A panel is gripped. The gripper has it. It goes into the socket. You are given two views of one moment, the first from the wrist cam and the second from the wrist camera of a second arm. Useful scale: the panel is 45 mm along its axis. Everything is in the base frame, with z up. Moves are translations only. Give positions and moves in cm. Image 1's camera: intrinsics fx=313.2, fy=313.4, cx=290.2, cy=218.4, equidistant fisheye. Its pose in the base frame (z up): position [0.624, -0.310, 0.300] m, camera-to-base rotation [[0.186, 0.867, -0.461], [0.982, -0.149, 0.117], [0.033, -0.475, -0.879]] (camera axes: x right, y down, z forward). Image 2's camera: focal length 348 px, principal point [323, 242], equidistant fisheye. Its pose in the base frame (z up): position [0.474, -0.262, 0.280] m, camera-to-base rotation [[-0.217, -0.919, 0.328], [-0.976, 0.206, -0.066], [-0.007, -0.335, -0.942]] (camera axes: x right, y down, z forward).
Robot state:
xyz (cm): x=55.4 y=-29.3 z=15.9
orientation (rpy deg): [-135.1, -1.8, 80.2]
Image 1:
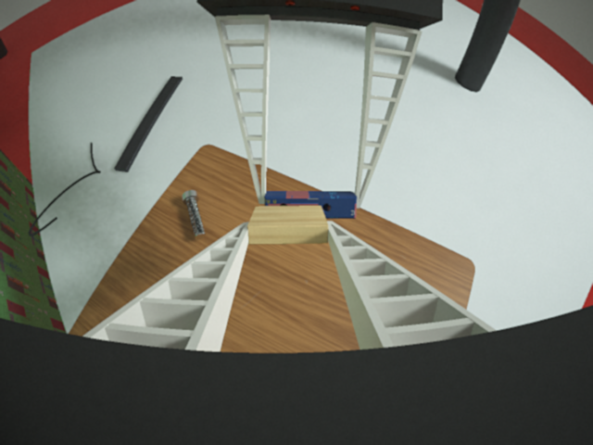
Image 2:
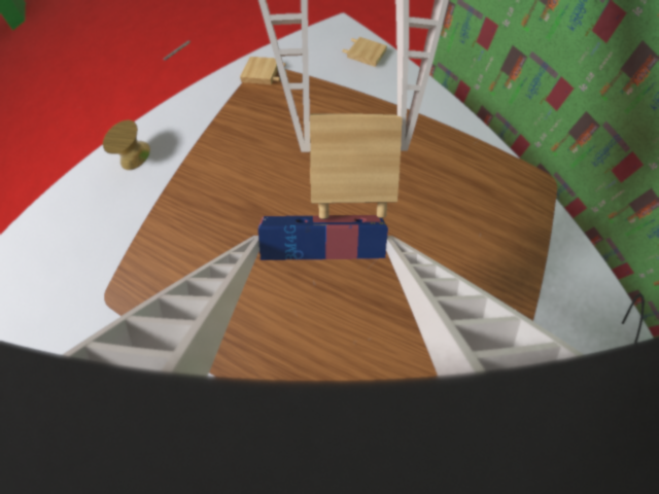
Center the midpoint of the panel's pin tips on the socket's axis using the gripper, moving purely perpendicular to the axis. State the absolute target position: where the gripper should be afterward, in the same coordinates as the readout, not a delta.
x=55.5 y=-28.3 z=16.0
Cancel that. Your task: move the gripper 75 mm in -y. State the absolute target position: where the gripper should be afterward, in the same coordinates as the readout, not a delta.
x=55.4 y=-36.8 z=15.9
